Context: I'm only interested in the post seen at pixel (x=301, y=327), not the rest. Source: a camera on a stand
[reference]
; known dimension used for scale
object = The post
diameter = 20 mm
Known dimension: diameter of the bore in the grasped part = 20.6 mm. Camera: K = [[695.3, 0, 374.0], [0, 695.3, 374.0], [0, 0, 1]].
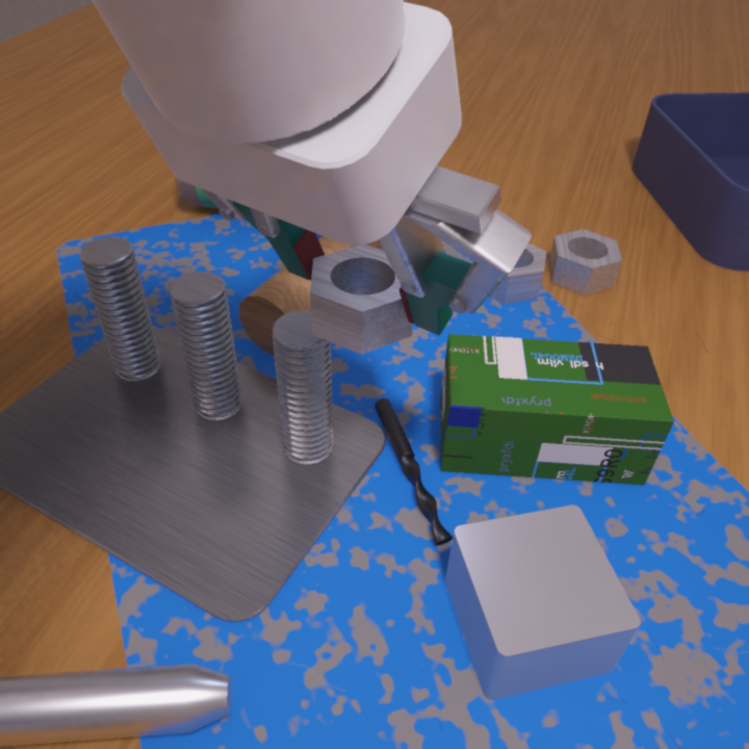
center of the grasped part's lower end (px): (362, 318)
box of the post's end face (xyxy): [274, 310, 328, 344]
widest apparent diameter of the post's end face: 54 px
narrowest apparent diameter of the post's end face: 34 px
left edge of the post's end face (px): (274, 327)
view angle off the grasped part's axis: 52°
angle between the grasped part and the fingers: 24°
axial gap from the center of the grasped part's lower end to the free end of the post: 4.3 mm
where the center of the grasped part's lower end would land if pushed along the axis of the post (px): (361, 328)
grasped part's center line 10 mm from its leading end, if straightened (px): (362, 293)
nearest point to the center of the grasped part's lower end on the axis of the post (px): (300, 317)
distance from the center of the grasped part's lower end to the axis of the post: 20.3 mm
